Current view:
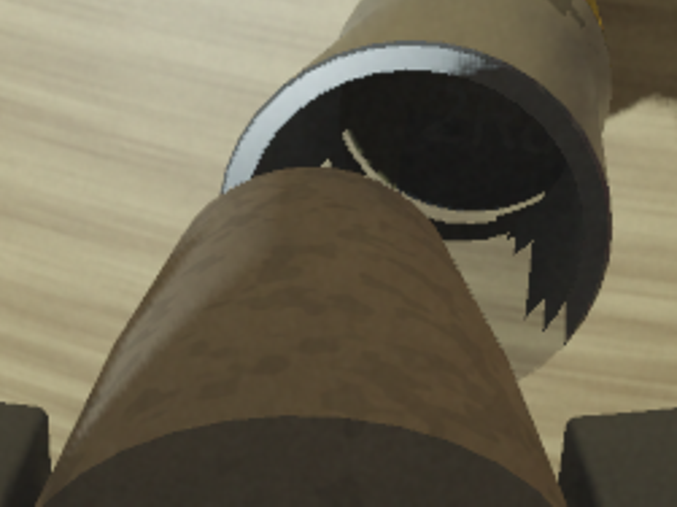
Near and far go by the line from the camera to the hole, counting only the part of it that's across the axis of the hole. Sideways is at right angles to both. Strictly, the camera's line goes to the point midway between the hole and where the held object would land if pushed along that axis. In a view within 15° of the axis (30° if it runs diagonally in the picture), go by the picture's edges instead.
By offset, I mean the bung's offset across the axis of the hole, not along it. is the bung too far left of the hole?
yes
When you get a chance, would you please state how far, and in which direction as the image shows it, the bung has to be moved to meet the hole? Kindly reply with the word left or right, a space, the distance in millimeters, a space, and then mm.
right 4.9 mm
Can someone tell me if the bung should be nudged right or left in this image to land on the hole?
It should be nudged right.
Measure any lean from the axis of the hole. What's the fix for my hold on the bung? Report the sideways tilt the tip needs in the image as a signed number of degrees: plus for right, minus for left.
12°
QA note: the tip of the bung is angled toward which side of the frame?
Left
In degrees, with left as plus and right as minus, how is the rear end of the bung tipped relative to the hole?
-12°
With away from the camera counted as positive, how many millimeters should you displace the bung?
-7.8 mm
